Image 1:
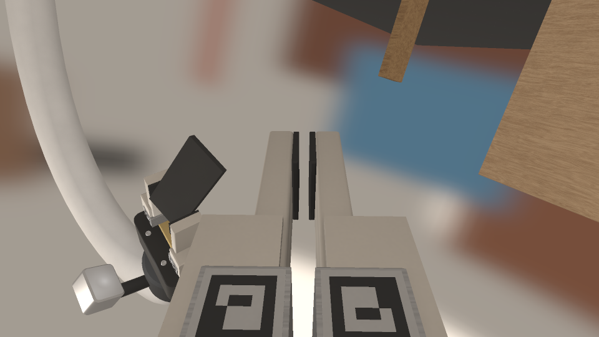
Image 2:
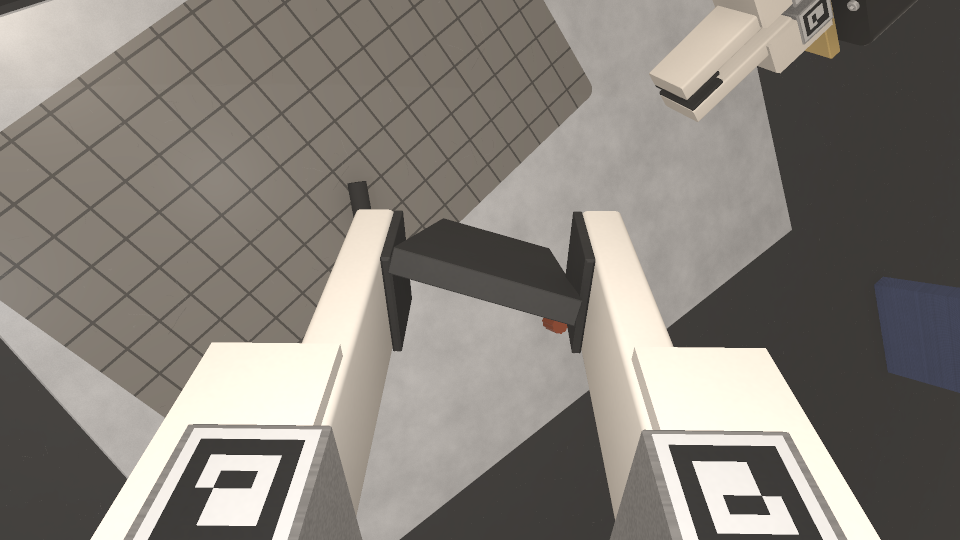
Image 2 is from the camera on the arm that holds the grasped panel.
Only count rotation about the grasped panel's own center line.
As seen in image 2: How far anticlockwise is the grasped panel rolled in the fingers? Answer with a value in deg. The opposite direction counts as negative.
-15
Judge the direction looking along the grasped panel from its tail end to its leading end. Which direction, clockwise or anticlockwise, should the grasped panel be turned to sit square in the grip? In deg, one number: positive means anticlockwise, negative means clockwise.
15
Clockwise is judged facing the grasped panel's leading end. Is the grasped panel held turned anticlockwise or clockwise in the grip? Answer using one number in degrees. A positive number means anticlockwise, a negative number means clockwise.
15
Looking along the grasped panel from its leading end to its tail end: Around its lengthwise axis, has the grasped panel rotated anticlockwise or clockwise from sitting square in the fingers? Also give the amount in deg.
anticlockwise, 15°
